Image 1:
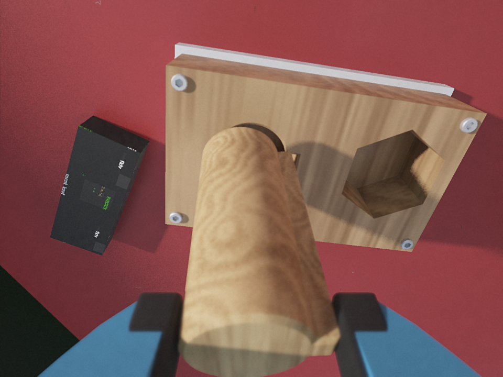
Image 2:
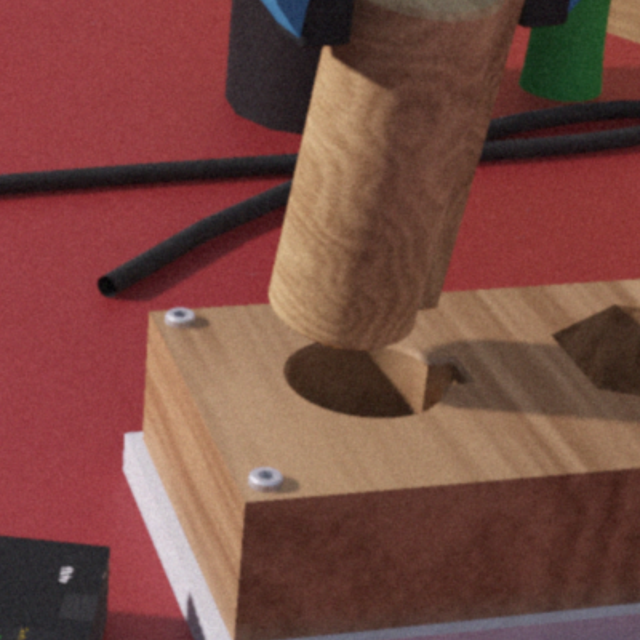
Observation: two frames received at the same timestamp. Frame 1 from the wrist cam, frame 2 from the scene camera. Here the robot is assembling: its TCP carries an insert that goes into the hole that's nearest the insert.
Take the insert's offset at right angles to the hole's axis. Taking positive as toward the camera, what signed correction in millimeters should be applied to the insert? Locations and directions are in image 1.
-6.0 mm
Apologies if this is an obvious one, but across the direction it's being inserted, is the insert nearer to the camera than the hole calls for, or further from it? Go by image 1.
nearer
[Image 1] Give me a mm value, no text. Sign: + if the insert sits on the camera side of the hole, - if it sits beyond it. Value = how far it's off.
6.0
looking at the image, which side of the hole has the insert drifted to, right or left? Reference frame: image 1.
left
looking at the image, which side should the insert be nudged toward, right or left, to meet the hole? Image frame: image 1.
right
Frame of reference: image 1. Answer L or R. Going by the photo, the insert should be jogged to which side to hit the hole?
R
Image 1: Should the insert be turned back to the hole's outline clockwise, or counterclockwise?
clockwise
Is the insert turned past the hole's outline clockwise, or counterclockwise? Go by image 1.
counterclockwise
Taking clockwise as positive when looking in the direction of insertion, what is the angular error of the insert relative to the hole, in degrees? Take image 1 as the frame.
-8°
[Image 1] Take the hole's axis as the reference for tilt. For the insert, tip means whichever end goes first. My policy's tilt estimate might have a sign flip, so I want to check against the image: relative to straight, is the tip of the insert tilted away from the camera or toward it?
The tip is tilted toward the camera.
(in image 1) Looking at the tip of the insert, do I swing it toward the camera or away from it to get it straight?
Away
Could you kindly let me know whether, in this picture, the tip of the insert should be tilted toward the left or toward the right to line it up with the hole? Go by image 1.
The tip should be tilted toward the right.
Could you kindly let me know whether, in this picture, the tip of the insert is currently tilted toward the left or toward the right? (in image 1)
The tip is tilted toward the left.
